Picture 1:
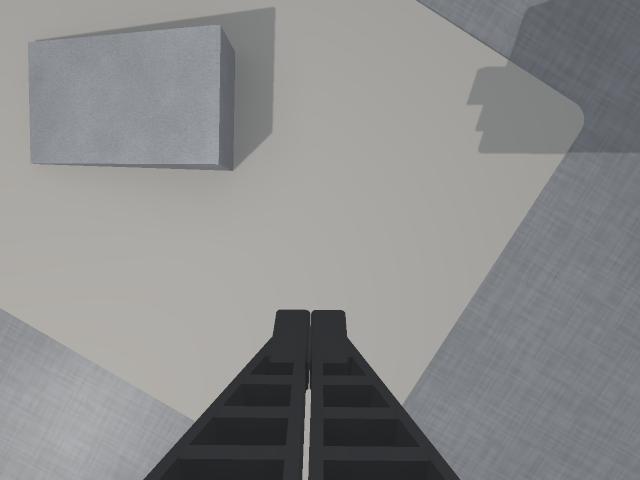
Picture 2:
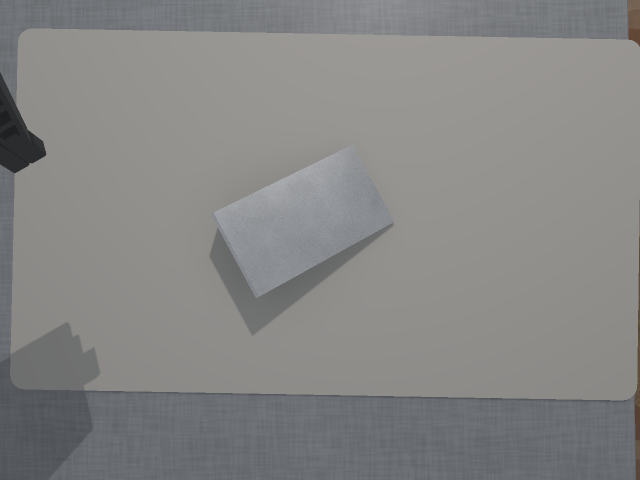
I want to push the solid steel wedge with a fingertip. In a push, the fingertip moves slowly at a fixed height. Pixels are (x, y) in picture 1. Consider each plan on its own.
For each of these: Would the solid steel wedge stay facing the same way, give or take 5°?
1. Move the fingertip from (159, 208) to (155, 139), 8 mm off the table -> Yes
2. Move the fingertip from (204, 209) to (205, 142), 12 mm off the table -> No
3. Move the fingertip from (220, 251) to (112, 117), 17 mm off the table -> No
